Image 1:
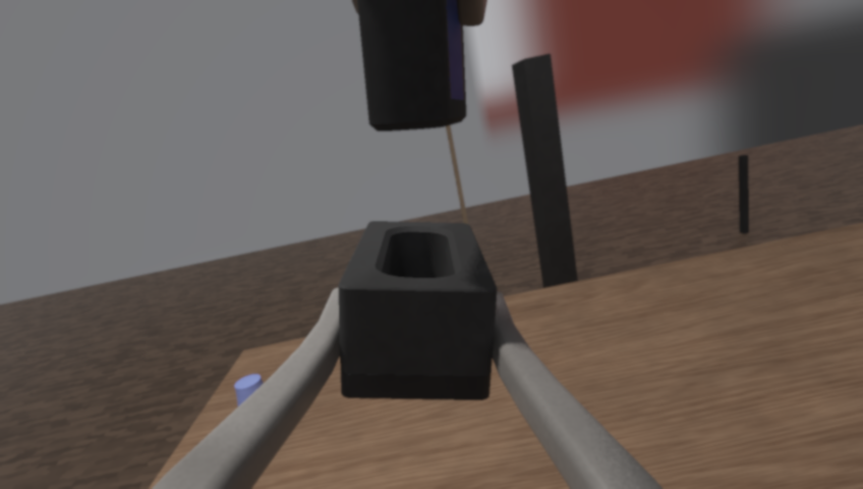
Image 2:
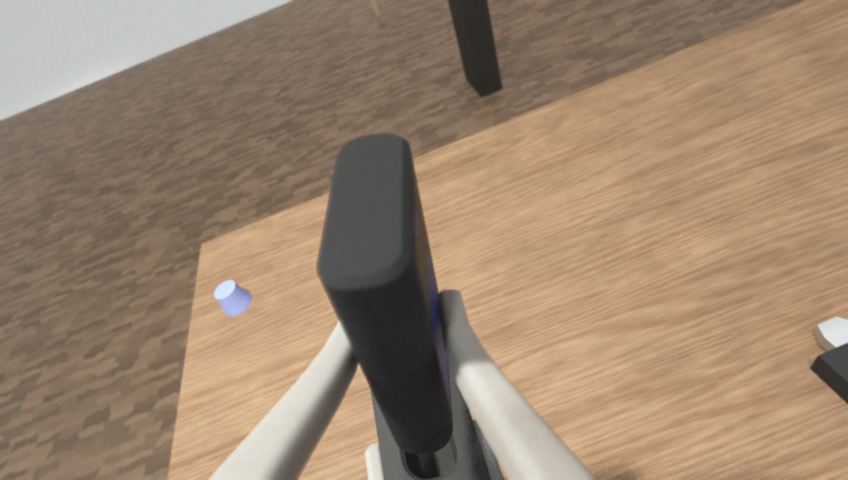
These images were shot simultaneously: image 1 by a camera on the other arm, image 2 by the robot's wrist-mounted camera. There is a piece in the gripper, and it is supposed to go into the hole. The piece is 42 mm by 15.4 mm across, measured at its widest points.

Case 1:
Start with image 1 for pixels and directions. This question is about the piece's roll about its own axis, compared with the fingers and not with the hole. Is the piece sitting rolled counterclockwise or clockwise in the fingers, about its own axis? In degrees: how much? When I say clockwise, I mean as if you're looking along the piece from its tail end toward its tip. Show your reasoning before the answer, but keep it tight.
Across its tip, its midline runs from (396, 127) to (453, 124)
Square in the fingers, that would run from (397, 127) to (453, 124)
So it's rolled about 0°
Final answer: 0°

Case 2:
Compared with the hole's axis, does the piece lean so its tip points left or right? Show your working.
Tip at (424, 126)
20 mm back along its center line: (418, 26)
If it were straight, that would be at (427, 26)
The difference has a component of 9.0 px left
At about 4.84 px/mm, that's 9.0 / 4.84 = 1.9 mm
Its tail end leans asin(1.9 / 20) = 5° that way, so its tip points right
Final answer: Right

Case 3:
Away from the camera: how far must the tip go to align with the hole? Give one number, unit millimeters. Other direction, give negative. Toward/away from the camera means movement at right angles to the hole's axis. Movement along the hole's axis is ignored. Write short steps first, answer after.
Image 1: tip at (424, 126), hole at (418, 247)
Image 2: tip at (421, 378), hole at (421, 409)
Let g be the gap along the axis, d the offset away from image 1's camera, and s the offset to the right in image 1
s ≈ 0.7 mm
In image 1 it looks 26.5 mm out along the axis: 0.96 g + 0.27 d = 26.5
In image 2 it looks 8.1 mm out along the axis: 0.46 g + 0.89 d + 0.09 s = 8.1
Solving: g = 29.3 mm, d = -6.1 mm
Final answer: 6.1

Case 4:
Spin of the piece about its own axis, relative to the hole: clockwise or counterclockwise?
Clockwise

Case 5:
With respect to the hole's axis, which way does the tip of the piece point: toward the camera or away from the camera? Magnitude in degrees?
0°
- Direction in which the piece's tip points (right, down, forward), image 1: [0.07, 0.96, 0.28]
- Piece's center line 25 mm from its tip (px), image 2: (406, 325)
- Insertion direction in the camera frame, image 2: [0.06, 0.73, 0.68]
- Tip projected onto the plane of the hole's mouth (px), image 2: (427, 426)
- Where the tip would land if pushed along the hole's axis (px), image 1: (421, 254)

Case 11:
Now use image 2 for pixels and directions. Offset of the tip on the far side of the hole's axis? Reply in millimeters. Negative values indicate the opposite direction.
-5.9

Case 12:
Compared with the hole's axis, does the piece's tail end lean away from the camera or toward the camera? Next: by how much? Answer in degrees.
1° toward
